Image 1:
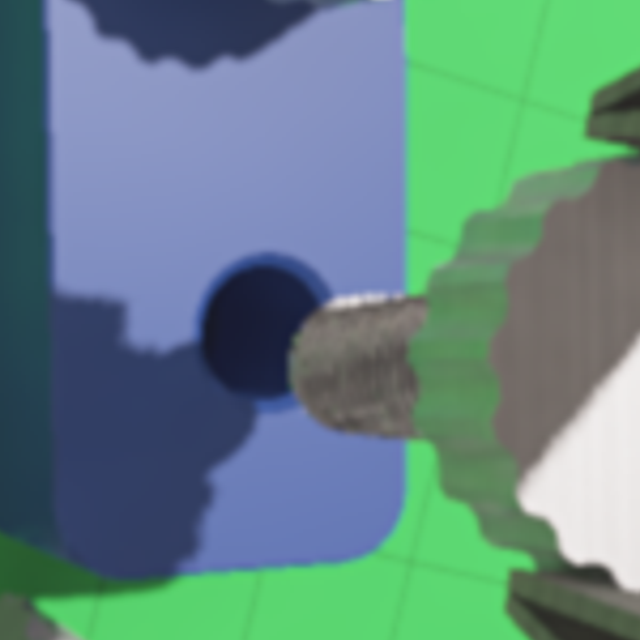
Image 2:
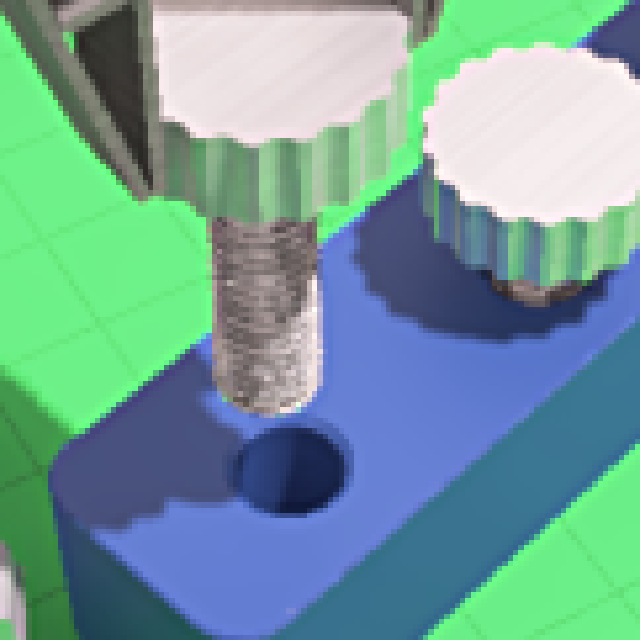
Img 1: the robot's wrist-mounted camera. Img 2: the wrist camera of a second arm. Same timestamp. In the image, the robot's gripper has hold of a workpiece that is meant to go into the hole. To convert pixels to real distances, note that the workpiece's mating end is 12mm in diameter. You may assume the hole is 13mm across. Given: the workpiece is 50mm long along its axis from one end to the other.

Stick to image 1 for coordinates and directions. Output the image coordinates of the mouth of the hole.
(268, 333)
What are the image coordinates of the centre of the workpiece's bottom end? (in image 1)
(349, 366)
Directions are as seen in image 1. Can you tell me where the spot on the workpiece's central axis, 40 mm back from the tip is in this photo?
(600, 370)
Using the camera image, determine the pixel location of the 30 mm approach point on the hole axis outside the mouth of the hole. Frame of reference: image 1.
(418, 347)
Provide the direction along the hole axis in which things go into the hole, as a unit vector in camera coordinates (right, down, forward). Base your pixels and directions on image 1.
[-0.36, -0.10, 0.93]
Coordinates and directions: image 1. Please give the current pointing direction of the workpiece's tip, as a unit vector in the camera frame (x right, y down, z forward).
[-0.35, -0.05, 0.93]
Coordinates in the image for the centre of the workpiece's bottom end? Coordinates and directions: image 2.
(267, 377)
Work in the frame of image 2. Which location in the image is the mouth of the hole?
(289, 464)
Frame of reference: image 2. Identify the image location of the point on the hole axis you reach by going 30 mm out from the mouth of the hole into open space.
(280, 299)
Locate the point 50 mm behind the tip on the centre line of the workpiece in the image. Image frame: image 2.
(260, 37)
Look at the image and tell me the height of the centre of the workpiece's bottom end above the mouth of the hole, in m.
0.018 m
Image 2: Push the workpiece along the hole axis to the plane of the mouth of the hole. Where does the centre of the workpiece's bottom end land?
(273, 474)
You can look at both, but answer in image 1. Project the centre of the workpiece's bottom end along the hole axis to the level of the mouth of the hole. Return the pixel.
(264, 357)
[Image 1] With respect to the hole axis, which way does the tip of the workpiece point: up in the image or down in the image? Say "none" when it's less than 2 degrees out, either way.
down
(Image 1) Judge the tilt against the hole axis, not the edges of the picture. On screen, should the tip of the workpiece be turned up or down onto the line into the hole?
up
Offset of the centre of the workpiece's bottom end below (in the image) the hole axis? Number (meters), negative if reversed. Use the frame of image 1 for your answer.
0.002
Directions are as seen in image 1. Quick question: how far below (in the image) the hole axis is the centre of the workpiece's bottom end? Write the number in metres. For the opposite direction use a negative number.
0.002
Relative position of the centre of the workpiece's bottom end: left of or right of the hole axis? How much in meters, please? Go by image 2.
left, 0.002 m
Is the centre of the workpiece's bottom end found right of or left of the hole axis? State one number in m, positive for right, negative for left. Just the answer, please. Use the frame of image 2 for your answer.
-0.002
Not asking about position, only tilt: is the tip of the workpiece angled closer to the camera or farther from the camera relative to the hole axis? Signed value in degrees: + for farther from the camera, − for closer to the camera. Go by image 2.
-2
